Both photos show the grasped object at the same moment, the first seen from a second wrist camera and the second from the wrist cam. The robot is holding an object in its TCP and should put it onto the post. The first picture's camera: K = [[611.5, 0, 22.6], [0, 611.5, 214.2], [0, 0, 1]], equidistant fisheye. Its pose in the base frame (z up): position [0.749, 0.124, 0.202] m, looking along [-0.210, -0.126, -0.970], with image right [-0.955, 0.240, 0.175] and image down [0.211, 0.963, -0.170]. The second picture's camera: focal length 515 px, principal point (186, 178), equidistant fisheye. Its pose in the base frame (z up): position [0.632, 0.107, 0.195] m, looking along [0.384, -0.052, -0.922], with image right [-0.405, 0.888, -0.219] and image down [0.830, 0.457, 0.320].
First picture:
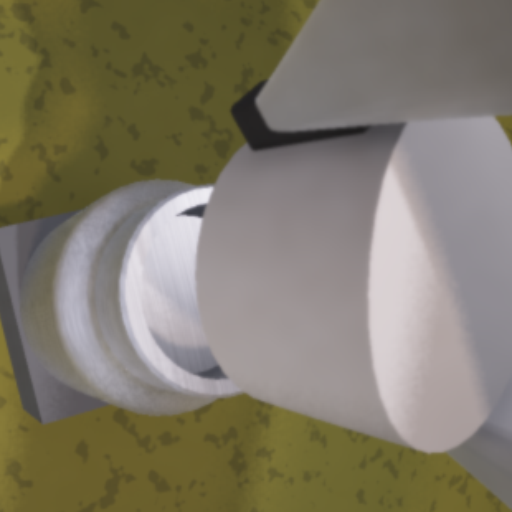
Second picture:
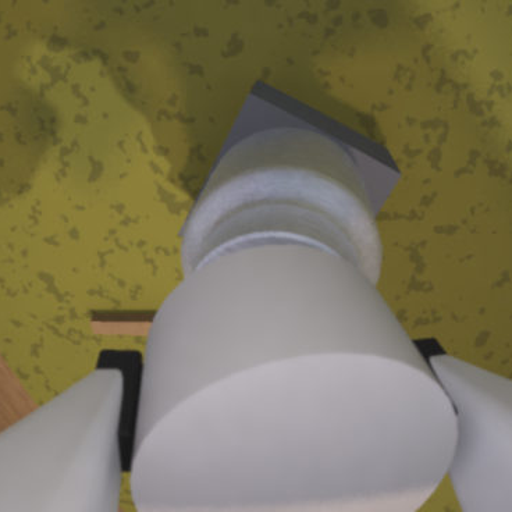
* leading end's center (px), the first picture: (304, 265)
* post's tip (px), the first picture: (222, 290)
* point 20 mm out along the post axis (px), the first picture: (281, 282)
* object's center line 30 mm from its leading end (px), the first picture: (463, 273)
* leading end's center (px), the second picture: (270, 356)
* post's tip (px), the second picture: (273, 316)
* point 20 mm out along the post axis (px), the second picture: (265, 373)
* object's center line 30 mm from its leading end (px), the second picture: (299, 478)
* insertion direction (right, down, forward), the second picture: [0.22, -0.32, 0.92]
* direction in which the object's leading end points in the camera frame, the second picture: [0.00, -0.28, 0.96]
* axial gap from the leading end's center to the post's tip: 20.9 mm
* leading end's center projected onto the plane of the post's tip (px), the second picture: (278, 297)
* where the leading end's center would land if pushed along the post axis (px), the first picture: (241, 275)
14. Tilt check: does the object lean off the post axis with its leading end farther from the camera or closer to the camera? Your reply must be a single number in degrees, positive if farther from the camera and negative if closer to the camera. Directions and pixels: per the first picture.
-9
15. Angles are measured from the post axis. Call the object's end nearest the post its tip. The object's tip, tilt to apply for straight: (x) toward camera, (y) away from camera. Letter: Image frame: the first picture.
y
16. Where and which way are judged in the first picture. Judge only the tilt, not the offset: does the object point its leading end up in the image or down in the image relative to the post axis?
up
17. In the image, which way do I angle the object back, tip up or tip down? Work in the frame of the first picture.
Tip down
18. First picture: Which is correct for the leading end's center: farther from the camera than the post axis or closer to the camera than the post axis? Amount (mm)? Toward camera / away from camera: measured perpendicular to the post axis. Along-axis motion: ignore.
farther, 4.6 mm
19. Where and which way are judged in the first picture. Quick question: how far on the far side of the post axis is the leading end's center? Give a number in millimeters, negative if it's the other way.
4.6
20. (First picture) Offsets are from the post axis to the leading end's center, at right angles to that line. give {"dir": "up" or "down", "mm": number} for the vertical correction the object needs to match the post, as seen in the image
{"dir": "down", "mm": 2.2}
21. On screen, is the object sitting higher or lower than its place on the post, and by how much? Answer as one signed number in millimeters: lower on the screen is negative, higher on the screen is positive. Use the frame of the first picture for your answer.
+2.2 mm
